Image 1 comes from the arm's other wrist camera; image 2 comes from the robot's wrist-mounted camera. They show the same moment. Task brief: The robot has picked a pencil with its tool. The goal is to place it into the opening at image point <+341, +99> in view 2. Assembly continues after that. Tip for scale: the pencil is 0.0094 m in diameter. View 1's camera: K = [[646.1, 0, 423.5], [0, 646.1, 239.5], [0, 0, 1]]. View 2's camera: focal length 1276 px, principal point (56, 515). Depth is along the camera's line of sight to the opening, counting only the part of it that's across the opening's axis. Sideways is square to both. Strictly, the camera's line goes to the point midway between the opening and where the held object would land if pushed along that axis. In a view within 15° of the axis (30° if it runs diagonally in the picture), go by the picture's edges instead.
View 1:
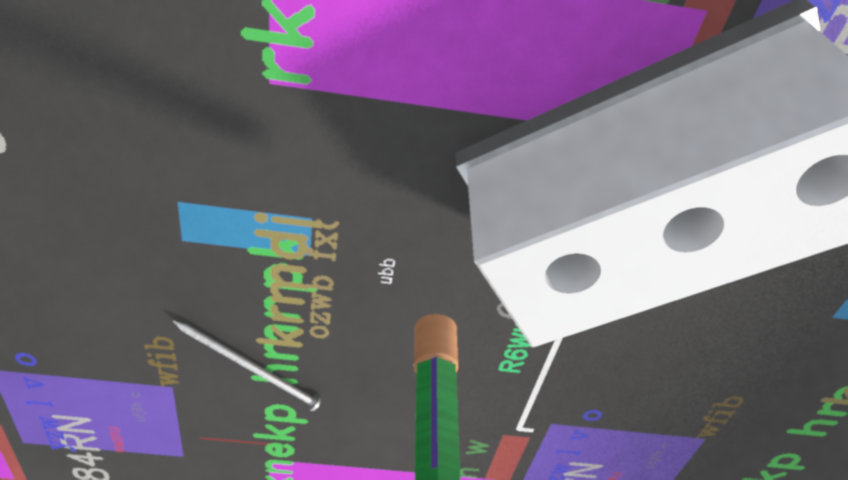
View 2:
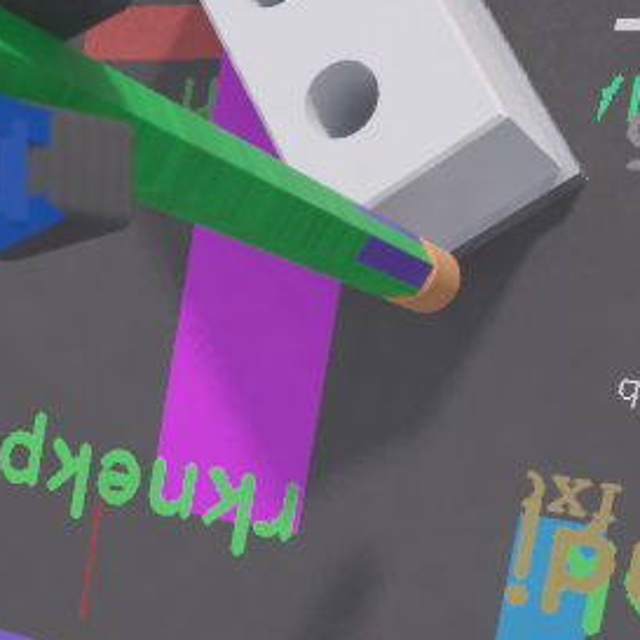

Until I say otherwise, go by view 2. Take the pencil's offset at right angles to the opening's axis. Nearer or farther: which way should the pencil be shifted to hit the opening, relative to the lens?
Farther
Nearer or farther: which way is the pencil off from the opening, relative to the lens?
Nearer
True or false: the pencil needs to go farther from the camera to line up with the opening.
True
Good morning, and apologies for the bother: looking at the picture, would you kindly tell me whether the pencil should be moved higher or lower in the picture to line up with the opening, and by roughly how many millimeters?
Higher, by 15.4 mm
